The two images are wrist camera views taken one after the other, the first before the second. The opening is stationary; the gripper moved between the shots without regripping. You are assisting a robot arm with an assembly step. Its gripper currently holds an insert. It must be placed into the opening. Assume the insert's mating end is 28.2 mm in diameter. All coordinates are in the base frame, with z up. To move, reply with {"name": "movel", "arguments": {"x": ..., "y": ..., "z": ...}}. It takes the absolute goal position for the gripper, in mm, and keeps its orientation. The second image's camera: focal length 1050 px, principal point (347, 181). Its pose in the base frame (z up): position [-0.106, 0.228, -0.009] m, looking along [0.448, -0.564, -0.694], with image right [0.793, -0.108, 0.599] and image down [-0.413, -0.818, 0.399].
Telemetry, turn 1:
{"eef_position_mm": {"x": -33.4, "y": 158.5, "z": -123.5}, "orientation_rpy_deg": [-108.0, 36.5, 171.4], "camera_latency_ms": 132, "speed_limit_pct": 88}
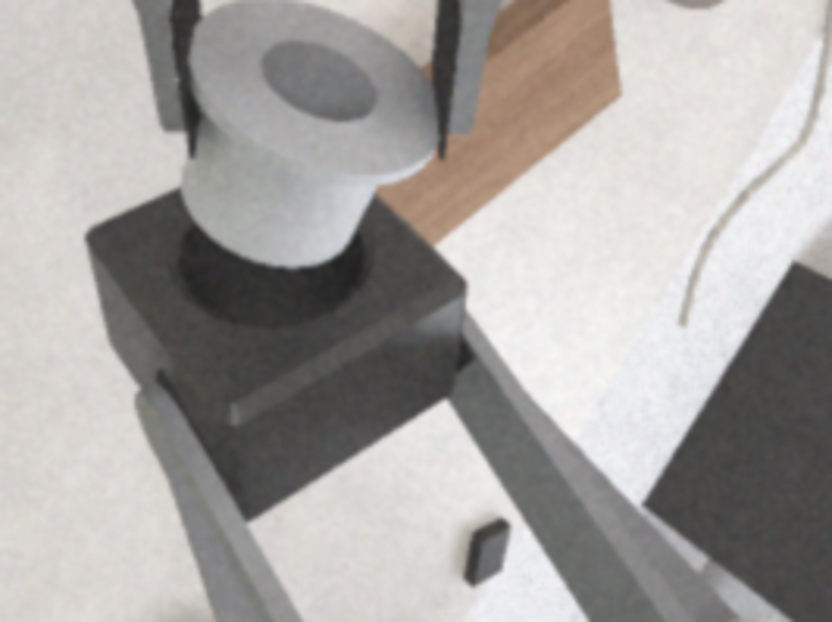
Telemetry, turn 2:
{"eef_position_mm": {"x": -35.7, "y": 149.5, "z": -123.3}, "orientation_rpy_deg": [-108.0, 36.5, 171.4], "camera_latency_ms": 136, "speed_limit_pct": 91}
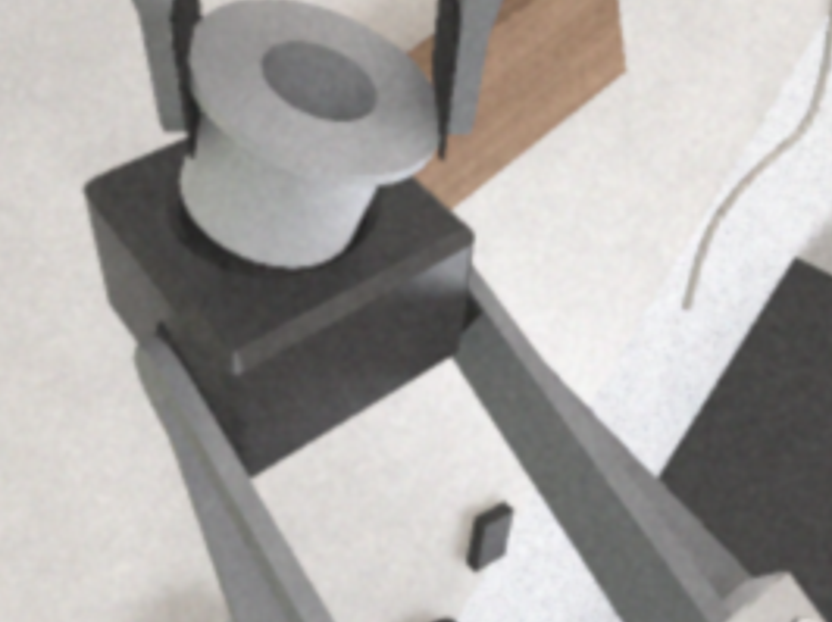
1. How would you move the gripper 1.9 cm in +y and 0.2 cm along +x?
{"name": "movel", "arguments": {"x": -33.7, "y": 168.5, "z": -123.3}}
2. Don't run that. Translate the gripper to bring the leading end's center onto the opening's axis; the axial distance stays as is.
{"name": "movel", "arguments": {"x": -30.6, "y": 150.8, "z": -129.6}}
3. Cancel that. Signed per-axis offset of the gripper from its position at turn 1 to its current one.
{"x": -2.3, "y": -9.0, "z": 0.2}
